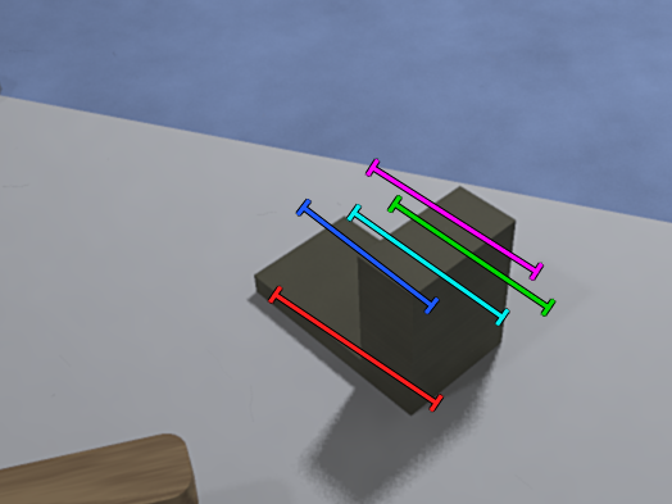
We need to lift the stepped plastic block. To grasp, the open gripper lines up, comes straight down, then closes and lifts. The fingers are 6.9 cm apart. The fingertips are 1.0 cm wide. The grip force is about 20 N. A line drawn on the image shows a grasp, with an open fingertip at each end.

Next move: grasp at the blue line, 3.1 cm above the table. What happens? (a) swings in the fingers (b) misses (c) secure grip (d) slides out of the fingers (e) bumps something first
e
